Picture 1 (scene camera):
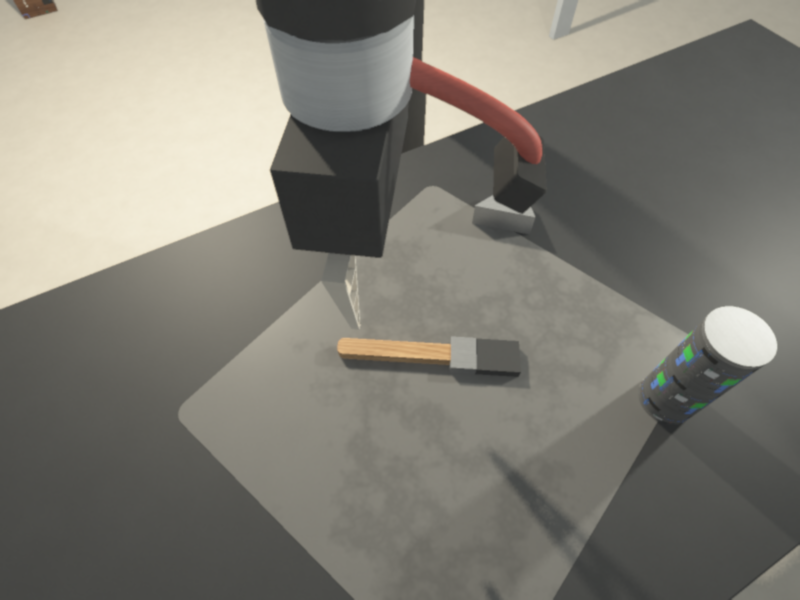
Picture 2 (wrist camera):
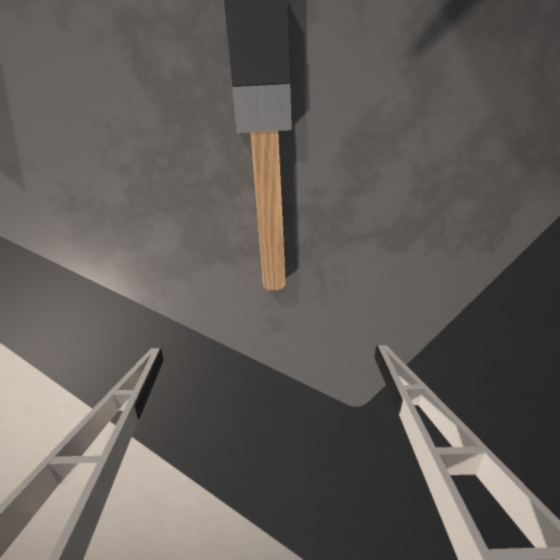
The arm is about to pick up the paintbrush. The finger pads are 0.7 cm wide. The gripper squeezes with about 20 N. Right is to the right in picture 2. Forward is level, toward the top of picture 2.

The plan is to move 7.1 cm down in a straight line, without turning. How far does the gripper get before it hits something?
All the way
